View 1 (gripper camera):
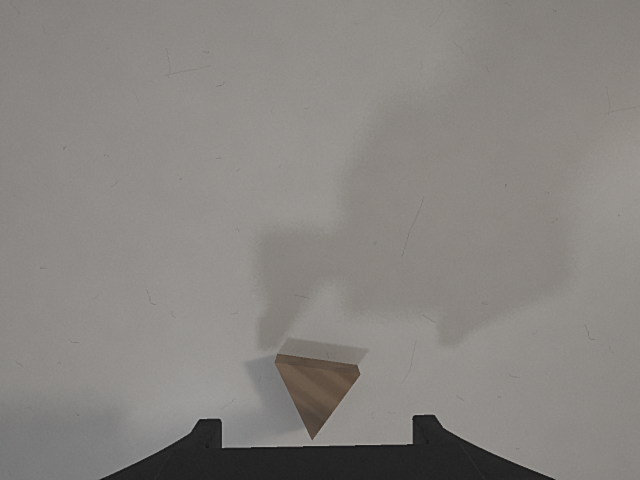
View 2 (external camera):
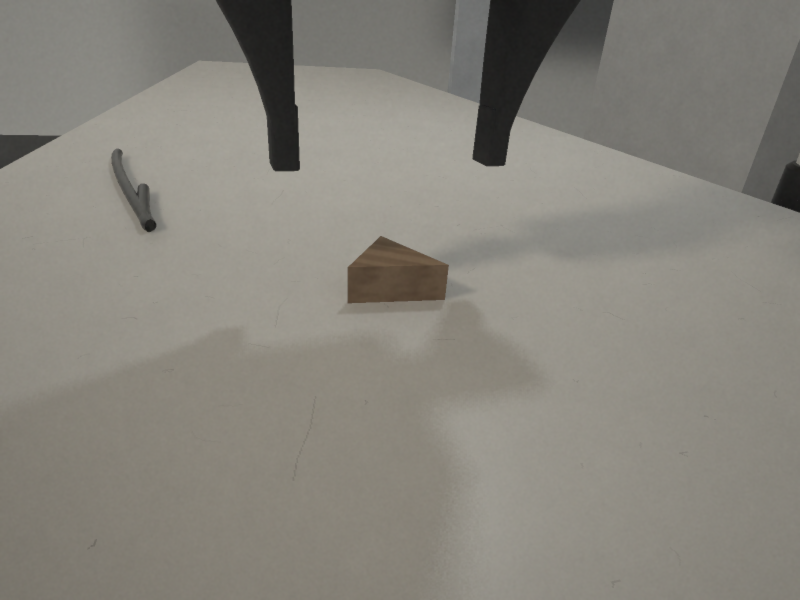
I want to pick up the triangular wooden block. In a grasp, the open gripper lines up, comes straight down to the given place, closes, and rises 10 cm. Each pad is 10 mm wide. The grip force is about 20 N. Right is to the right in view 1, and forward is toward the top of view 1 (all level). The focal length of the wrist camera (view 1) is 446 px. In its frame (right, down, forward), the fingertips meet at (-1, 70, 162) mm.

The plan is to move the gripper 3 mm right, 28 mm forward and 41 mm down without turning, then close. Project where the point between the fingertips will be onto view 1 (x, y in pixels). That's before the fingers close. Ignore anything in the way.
(323, 332)

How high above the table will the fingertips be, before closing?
8 mm

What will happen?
The fingers miss it, and close on air.

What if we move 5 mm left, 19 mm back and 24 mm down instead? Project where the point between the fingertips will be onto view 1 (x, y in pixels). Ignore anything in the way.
(304, 452)
